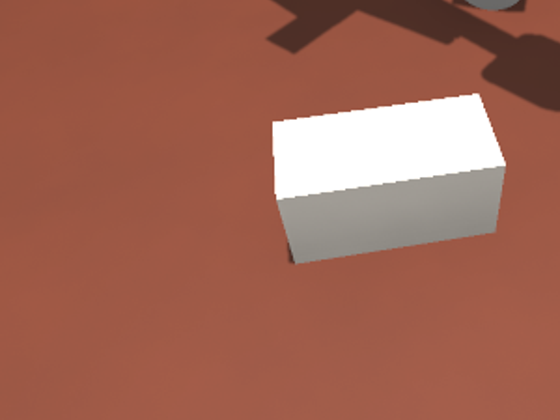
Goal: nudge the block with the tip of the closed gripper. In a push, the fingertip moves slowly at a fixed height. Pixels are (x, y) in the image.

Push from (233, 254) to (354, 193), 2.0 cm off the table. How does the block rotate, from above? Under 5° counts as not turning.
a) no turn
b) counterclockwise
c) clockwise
a
